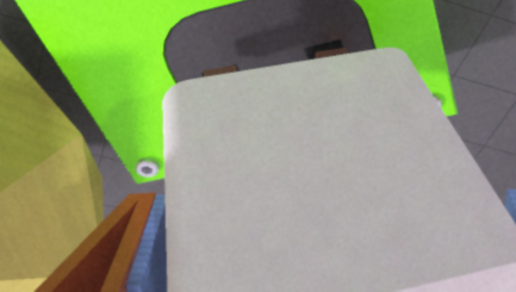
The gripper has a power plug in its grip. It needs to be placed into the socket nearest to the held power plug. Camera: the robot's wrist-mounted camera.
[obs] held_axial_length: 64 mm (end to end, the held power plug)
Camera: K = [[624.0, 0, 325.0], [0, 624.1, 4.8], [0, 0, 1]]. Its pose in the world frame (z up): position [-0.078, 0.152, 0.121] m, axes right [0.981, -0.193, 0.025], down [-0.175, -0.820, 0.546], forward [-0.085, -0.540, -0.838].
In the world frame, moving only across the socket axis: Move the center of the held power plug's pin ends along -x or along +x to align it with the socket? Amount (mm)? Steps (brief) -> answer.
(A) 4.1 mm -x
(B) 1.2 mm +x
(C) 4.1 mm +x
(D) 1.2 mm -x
Move right ≈ -0.4 mm, along [0.96, -0.29, 0.00]
Move farther from the camera ≈ 2.7 mm, along [-0.29, -0.96, 0.00]
x: -0.4 × 0.96 + 2.7 × -0.29 = -1.2 mm
So: D
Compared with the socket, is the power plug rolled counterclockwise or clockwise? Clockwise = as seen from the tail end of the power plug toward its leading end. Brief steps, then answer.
Across its leading end, its midline runs from (204, 77) to (345, 54)
Matched to the socket, that would run from (208, 91) to (342, 40)
So it's rolled about 14° clockwise
So: clockwise
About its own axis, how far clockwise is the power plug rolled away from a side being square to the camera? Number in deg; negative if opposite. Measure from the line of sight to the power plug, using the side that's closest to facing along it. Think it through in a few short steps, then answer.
Across its leading end, its midline runs from (204, 77) to (345, 54)
Square to the camera, that would run from (206, 87) to (344, 44)
So it's rolled about 10° clockwise
So: 10
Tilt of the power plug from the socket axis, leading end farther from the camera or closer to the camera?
farther
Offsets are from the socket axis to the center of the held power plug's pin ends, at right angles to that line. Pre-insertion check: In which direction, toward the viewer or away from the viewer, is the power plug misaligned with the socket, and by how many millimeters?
Toward the viewer, 2.7 mm
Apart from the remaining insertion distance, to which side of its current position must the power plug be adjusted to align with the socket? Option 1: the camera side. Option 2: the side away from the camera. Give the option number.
2
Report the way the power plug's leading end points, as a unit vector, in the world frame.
[-0.22, -0.02, -0.97]
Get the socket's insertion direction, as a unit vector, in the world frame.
[0.00, 0.00, -1.00]
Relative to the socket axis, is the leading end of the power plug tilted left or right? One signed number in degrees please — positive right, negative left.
-12
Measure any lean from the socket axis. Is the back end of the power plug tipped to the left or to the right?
right
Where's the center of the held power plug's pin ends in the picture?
(276, 65)
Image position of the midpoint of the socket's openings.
(274, 66)
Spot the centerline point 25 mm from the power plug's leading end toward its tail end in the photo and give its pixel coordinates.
(302, 150)
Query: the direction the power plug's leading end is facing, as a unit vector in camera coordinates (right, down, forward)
[-0.24, -0.47, 0.85]
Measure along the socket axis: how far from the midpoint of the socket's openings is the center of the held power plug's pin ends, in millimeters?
3.2 mm
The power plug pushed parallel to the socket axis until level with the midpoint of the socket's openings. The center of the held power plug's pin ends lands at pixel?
(276, 55)
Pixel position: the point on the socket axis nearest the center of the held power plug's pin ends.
(273, 76)
